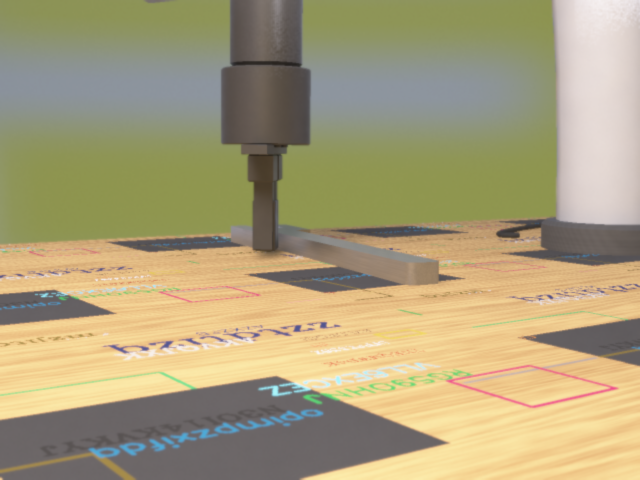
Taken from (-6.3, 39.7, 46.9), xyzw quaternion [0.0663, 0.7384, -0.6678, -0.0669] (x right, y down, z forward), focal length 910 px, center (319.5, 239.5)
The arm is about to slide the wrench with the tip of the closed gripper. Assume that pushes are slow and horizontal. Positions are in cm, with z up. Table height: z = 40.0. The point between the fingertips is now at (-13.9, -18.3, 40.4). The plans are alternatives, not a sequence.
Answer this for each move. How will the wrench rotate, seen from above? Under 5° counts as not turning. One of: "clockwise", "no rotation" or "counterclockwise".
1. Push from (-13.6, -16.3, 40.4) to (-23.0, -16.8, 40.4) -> counterclockwise
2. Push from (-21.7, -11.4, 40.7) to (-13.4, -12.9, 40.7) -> clockwise
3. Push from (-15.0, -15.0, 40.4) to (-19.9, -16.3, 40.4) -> counterclockwise
